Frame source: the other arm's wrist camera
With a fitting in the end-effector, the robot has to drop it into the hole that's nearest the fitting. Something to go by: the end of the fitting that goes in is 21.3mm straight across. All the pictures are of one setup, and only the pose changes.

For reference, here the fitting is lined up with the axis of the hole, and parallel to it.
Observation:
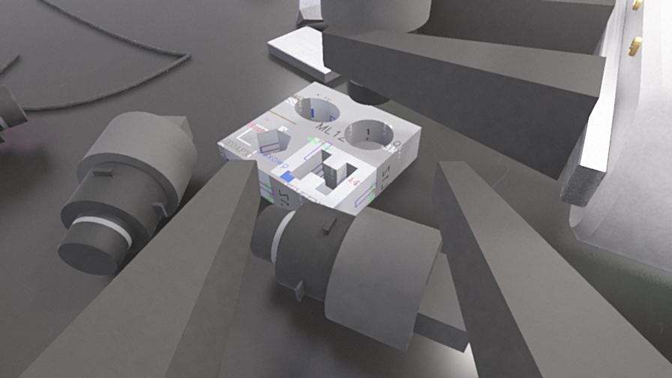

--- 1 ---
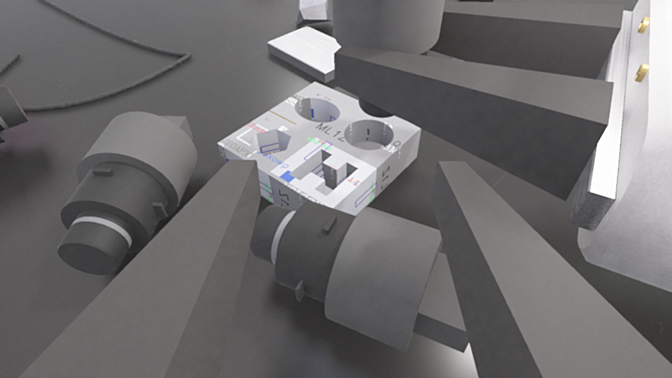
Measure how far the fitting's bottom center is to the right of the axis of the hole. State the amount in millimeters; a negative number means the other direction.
+5

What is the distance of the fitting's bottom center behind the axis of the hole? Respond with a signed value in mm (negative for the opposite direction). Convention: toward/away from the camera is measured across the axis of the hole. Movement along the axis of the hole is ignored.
+2

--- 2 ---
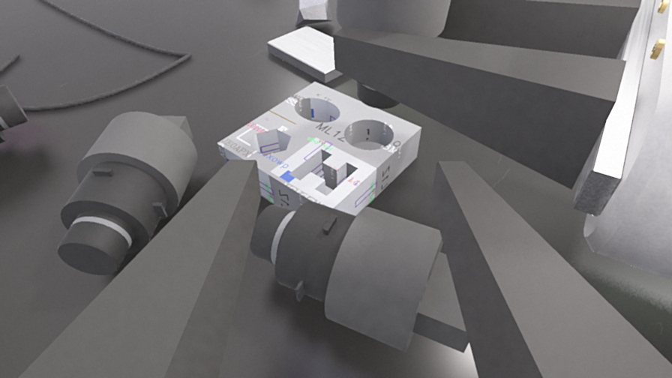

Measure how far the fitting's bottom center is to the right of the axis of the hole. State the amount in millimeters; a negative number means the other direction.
+4

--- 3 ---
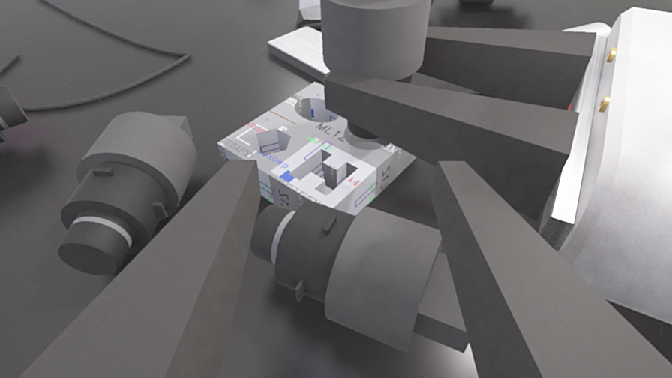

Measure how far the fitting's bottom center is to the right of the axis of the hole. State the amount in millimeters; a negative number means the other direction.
0

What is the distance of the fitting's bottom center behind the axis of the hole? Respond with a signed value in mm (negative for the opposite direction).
0

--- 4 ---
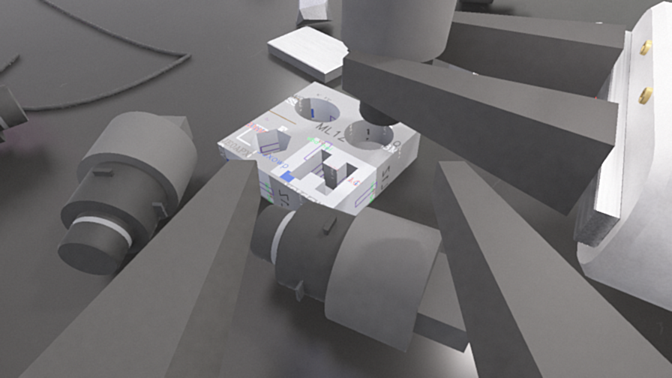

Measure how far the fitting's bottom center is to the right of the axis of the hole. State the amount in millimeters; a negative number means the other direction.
+6

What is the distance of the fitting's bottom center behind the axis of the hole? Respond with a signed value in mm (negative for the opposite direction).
-2

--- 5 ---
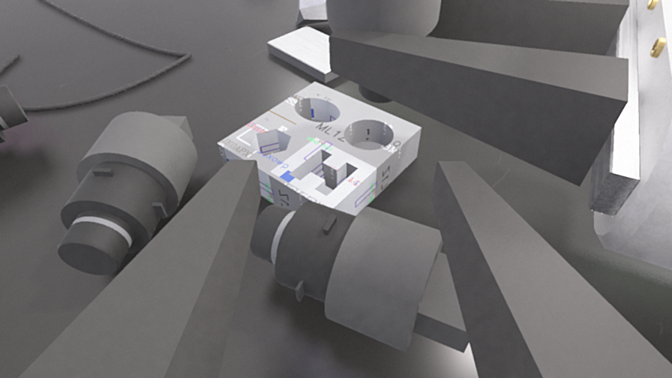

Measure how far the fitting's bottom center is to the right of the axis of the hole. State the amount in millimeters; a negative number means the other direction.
+5

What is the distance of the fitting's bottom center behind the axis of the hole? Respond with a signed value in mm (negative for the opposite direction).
+3

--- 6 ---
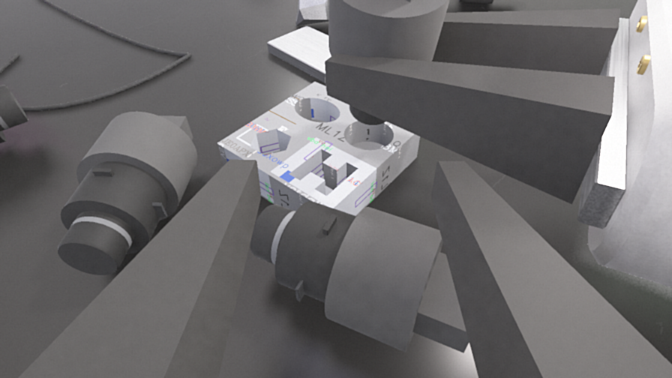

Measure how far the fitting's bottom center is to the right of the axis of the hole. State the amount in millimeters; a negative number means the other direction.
+1

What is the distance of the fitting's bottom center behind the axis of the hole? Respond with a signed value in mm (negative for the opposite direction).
+2
